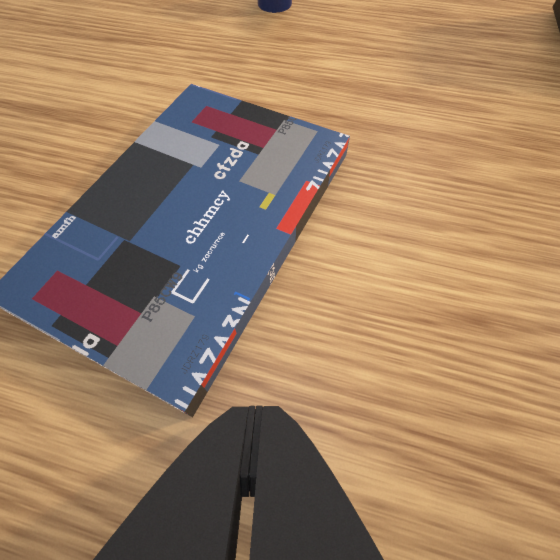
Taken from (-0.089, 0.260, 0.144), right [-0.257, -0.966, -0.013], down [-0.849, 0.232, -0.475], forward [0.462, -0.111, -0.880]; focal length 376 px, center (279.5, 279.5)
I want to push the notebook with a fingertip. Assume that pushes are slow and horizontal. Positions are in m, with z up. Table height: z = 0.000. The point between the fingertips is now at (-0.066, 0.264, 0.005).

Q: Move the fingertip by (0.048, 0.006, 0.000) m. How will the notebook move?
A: It slides, and turns clockwise by about 10° (seen from above).
